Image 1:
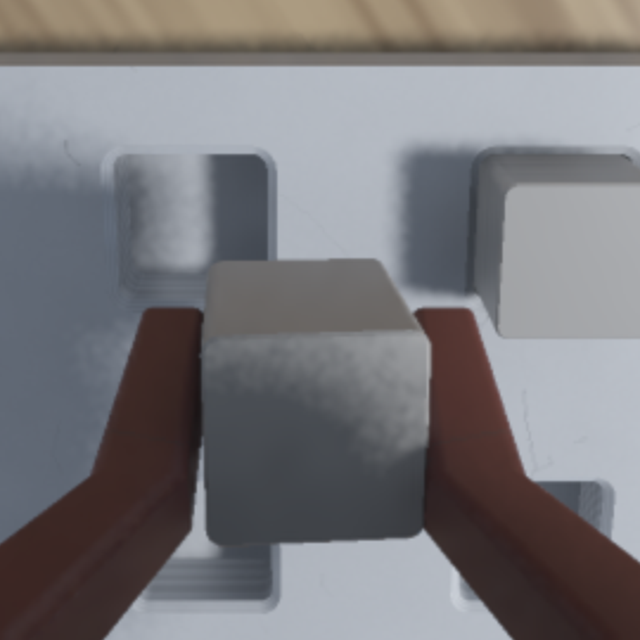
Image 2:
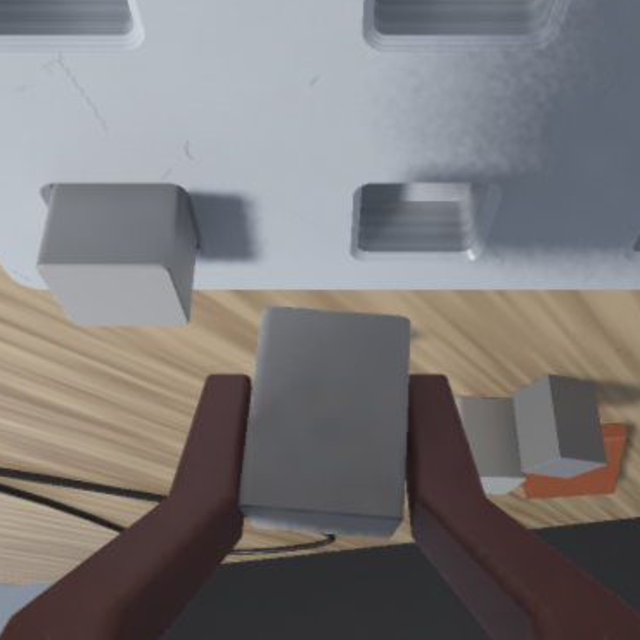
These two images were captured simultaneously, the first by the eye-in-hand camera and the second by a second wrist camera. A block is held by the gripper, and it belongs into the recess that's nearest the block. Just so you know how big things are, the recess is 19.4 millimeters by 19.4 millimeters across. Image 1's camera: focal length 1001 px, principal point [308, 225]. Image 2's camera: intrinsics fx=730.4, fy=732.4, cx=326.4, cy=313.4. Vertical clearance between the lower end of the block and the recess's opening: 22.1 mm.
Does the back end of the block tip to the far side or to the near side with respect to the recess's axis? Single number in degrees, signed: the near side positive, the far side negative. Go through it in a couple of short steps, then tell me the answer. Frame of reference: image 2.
If it were straight, the block would be seen about 65° from end-on
It's seen about 69° from end-on
Its back end leans 69 - 65 = 4° to the far side, so its leading end points to the near side
Answer: -4
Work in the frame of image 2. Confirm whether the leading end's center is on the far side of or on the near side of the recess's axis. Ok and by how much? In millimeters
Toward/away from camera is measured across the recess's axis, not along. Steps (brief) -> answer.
Image 2: leading end at [335, 337], recess at [421, 225]
Image 1: leading end at [297, 344], recess at [190, 231]
Let g be the gap along the axis, d the offset away from image 2's camera, and s the offset to the right in image 2
s ≈ -13.1 mm
In image 2 it looks 14.0 mm out along the axis: 0.83 g + 0.55 d + 0.04 s = 14.0
In image 1 it looks 7.1 mm out along the axis: 0.31 g - 0.85 d + 0.44 s = 7.1
Solving: g = 22.2 mm, d = -7.0 mm
Answer: Near side, 7.0 mm
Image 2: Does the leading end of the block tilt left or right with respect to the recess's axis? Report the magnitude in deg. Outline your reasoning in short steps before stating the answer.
Leading end at [335, 337]
20 mm back along its center line: [323, 486]
If it were straight, that would be at [336, 484]
The difference has a component of 13.4 px left
At about 8.03 px/mm, that's 13.4 / 8.03 = 1.7 mm
Its back end leans asin(1.7 / 20) = 5° that way, so its leading end points right
Answer: Right, 5°
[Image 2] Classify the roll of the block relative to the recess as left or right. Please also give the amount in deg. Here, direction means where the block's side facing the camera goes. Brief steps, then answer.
Across its leading end, its midline runs from [266, 332] to [404, 342]
Matched to the recess, that would run from [266, 332] to [404, 342]
So it's rolled about 0°
Answer: 0°
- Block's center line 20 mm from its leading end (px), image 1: [312, 419]
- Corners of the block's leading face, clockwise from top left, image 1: [206, 260], [385, 256], [382, 423], [210, 429]
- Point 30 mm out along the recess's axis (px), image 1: [156, 318]
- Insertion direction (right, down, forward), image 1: [0.00, -0.28, 0.96]
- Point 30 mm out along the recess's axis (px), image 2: [434, 407]
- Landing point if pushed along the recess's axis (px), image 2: [334, 203]
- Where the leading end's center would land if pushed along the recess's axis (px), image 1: [298, 276]
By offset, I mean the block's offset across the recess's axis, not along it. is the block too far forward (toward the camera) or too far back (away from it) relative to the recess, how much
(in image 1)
too far back, 3.1 mm
